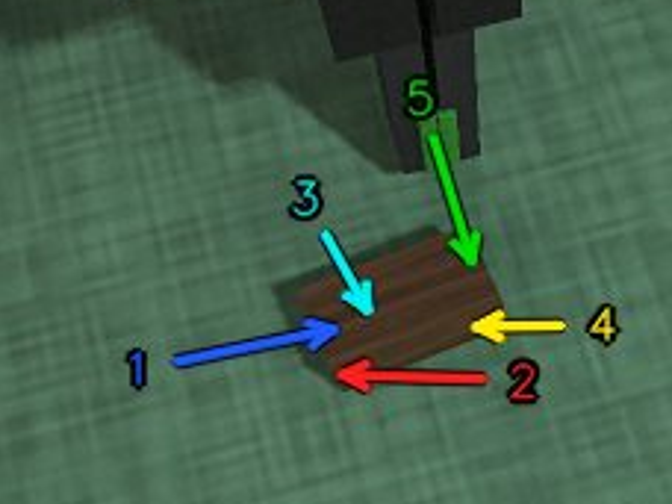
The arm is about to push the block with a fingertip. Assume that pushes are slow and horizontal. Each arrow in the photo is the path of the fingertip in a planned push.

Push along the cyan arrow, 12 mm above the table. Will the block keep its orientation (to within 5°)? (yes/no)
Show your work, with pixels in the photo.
The push goes from (325, 234) to (367, 309).
In the photo, it goes mostly down.
The center of mass is at (404, 309). Projected to the push's height, it's at (402, 304).
The push's line passes left of the center of mass.
Pushing down, left of the center of mass, turns it counterclockwise.
Answer: no
